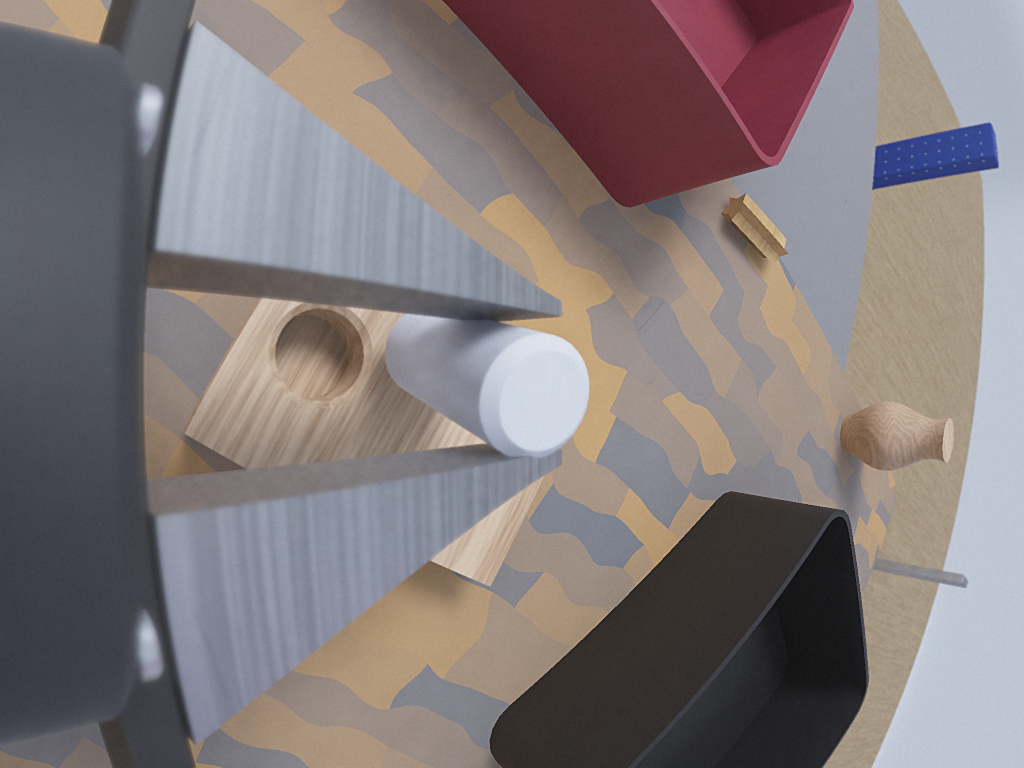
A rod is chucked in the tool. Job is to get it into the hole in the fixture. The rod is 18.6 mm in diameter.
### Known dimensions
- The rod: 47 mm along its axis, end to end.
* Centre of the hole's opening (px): (321, 354)
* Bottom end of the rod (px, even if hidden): (424, 349)
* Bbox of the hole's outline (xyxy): [276, 307, 365, 401]
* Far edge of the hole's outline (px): (365, 349)
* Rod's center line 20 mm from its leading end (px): (464, 367)
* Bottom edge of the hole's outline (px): (327, 400)
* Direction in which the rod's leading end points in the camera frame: [-0.50, -0.21, 0.84]
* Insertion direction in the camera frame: [-0.53, -0.01, 0.85]

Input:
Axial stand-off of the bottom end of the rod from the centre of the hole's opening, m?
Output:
Can't tell exactly from nearly end-on: probably 0.0000 to 0.0110 m. A side view would help.
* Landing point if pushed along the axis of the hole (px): (410, 351)

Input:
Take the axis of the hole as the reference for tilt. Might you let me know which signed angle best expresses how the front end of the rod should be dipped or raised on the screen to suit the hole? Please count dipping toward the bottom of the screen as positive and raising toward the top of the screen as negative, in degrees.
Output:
+11°

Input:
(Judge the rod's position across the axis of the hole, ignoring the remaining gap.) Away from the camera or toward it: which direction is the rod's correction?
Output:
Toward the camera.

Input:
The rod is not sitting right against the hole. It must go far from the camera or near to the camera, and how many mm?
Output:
Near to the camera, by 20.2 mm.

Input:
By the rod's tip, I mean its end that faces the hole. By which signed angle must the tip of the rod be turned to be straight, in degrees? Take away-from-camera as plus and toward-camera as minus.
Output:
-3°

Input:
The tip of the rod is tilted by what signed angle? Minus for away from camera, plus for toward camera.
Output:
-3°
